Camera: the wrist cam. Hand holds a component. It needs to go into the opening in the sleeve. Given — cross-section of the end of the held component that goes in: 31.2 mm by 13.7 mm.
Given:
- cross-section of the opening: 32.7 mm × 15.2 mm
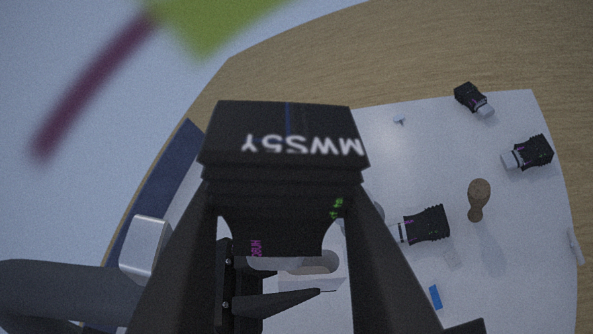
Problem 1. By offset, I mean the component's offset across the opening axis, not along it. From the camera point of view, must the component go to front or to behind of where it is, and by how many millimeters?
To behind, 2 mm

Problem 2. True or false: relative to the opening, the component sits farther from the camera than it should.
False

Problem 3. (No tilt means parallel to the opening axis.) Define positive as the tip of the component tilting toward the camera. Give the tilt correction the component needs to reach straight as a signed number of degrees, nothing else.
-2.8

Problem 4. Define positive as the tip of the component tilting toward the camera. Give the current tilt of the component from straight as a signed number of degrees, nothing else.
2.8

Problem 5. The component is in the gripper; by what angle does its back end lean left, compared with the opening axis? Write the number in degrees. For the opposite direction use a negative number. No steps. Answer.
-2.8

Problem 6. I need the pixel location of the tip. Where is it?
(275, 259)

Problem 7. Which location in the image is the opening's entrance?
(311, 262)

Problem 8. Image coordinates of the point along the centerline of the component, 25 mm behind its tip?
(276, 239)

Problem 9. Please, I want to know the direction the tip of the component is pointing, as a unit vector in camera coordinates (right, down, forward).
[-0.10, 0.69, 0.71]

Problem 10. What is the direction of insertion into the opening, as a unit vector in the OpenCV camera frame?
[-0.04, 0.66, 0.75]

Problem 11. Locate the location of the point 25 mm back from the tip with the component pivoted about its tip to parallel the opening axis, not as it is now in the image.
(273, 241)

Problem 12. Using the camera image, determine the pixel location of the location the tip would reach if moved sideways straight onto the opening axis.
(312, 260)

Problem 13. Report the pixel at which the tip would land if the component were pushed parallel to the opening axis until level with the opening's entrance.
(275, 261)
